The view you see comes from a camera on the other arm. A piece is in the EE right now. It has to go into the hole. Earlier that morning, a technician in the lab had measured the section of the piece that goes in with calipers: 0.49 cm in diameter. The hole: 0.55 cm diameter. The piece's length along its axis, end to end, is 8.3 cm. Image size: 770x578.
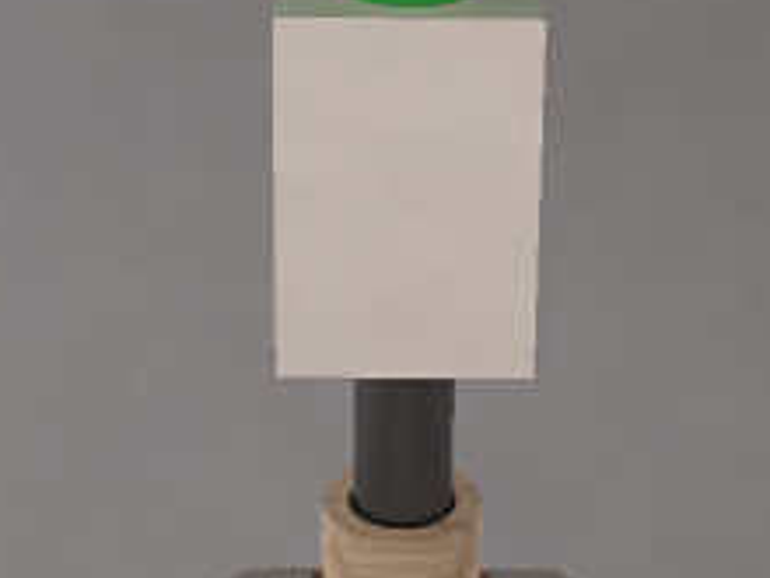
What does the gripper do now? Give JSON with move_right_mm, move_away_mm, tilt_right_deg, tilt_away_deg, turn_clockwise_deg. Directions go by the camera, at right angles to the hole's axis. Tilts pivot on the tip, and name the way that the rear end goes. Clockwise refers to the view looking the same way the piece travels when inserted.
{"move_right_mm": 0.0, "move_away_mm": 0.0, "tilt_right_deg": 0, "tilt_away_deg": 0, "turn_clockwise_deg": 0}
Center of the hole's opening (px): (402, 499)
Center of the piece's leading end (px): (403, 496)
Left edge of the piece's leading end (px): (354, 496)
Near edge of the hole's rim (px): (401, 529)
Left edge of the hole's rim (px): (347, 499)
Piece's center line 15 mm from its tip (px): (406, 225)
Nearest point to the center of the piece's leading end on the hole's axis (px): (402, 496)
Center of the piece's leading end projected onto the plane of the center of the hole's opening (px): (403, 499)
